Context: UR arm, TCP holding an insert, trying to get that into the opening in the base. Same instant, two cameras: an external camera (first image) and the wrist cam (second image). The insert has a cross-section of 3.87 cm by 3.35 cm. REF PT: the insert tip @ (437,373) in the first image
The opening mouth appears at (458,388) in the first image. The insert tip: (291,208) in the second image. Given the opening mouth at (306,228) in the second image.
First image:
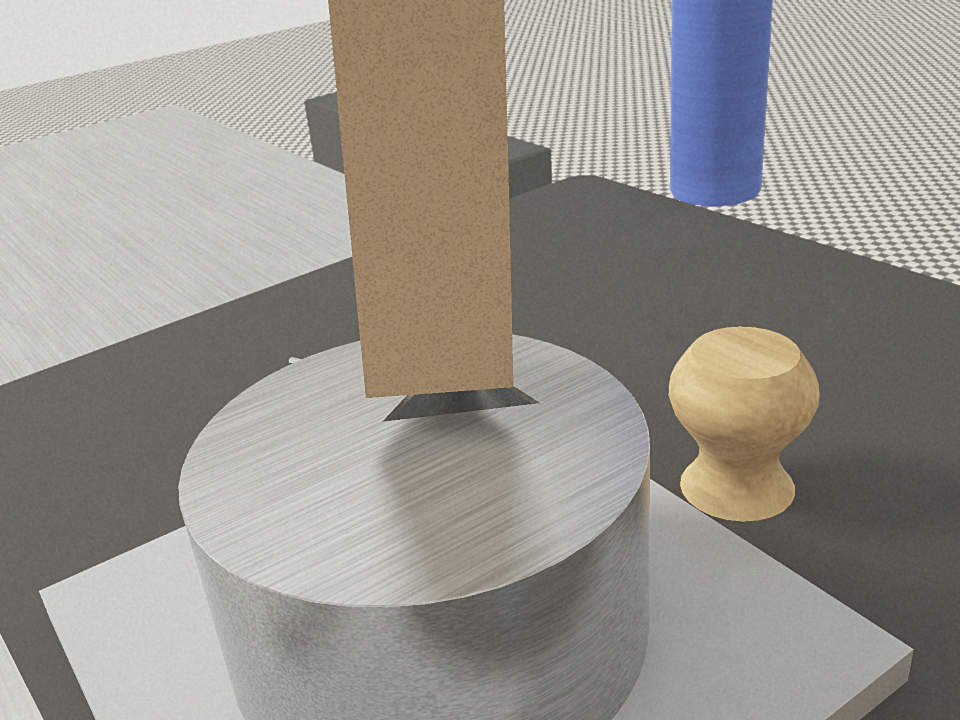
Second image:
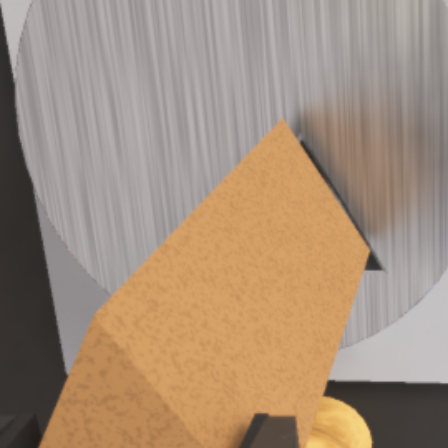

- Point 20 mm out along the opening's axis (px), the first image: (451,325)
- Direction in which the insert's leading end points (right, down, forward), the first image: [0.04, 0.91, 0.42]
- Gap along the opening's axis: 8.4 mm
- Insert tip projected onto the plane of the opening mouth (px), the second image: (298,201)
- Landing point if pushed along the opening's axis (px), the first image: (440,400)
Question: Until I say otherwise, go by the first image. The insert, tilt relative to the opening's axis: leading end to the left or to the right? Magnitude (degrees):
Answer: Left, 3°
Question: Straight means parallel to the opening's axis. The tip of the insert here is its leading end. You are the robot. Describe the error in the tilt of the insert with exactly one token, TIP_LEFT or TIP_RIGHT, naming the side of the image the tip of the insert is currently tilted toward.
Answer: TIP_LEFT
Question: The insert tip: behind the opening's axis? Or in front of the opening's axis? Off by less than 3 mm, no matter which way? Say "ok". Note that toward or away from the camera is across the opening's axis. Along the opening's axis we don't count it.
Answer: In front
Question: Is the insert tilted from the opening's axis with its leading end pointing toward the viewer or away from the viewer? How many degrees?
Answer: Toward, 4°
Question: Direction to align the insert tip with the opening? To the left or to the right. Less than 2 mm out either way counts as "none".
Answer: Right
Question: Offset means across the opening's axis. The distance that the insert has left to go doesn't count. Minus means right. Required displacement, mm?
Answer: -5.2 mm
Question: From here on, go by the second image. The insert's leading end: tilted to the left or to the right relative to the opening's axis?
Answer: Left
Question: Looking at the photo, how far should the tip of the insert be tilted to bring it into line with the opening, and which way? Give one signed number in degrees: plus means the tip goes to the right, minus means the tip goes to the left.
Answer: 2°
